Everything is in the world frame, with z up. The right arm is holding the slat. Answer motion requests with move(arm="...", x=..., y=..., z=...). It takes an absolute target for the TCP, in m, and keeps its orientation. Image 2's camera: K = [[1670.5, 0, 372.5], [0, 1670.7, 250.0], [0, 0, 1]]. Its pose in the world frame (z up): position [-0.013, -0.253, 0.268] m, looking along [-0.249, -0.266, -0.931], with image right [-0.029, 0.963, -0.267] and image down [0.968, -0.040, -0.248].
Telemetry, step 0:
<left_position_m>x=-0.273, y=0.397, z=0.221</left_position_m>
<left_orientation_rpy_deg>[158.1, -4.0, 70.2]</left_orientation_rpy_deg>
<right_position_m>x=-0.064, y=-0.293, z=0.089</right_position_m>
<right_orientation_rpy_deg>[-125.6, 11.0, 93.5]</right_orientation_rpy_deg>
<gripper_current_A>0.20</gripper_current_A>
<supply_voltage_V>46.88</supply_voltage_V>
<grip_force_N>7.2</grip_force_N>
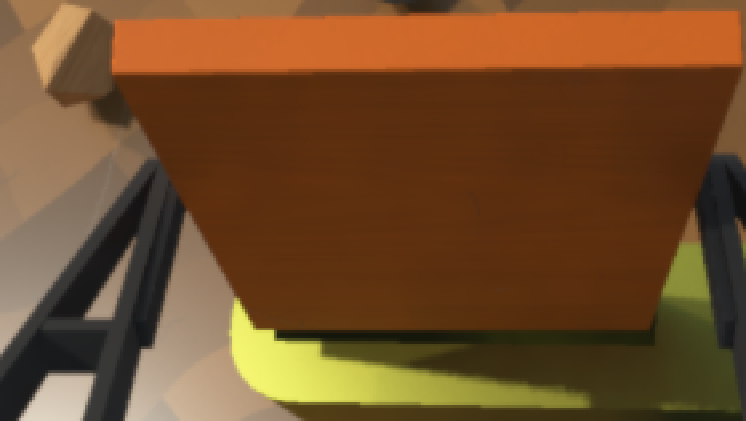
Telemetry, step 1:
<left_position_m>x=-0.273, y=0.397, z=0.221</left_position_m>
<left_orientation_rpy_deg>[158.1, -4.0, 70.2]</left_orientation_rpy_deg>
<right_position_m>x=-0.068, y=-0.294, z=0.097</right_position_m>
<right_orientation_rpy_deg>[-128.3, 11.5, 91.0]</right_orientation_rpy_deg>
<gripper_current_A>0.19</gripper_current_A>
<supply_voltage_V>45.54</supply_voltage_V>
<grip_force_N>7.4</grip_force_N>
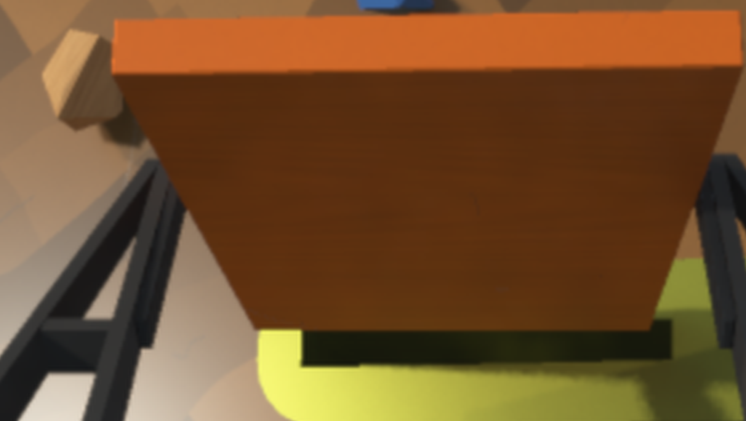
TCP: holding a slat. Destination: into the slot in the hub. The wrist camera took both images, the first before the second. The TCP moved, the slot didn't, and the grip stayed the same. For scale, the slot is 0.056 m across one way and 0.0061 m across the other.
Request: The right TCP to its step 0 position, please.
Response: move(arm="right", x=-0.064, y=-0.293, z=0.089)
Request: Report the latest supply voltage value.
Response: 45.54 V
